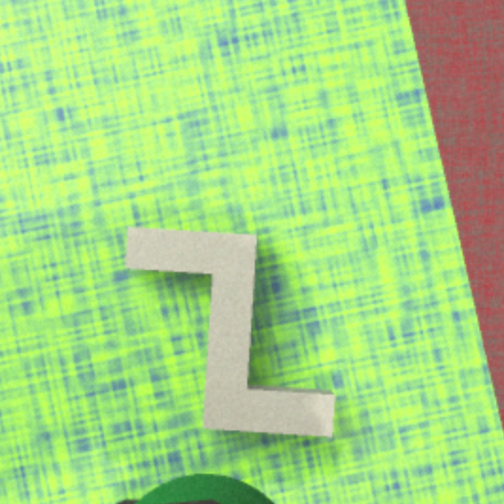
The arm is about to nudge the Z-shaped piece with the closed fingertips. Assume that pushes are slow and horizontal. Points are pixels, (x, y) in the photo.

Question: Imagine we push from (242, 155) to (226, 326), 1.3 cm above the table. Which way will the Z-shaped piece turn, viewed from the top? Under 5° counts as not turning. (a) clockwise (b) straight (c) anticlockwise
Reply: b
